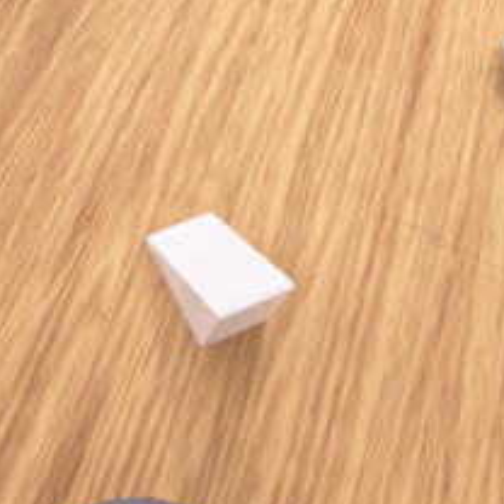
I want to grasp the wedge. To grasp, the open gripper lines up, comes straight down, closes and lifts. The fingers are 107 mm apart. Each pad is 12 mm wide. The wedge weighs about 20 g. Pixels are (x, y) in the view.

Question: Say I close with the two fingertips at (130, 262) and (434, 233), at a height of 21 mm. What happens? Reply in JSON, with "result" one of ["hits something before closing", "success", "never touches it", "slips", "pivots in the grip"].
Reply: {"result": "slips"}
